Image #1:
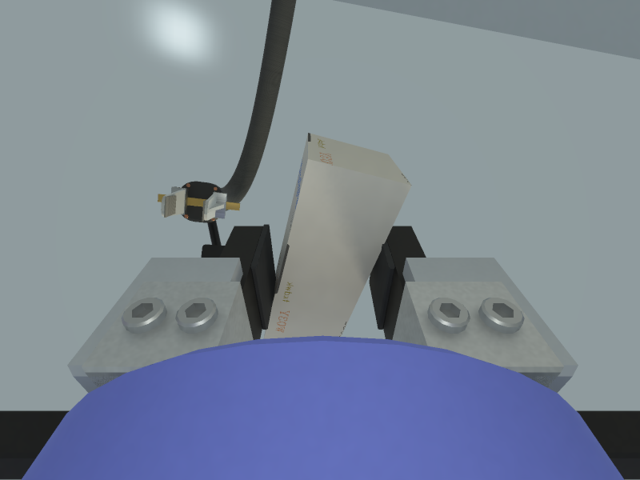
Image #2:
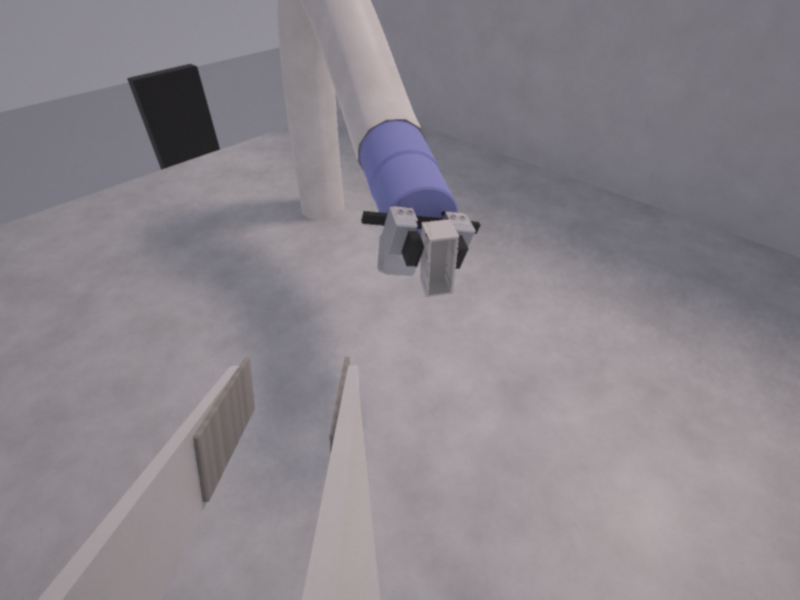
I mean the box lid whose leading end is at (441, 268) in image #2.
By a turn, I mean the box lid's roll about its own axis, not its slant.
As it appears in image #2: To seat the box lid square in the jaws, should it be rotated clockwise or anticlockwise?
clockwise
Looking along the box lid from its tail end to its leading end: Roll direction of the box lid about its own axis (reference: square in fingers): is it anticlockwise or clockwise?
clockwise
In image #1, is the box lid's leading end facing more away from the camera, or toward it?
away
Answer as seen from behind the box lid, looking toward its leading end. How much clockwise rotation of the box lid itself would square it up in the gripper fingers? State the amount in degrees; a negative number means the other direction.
-15
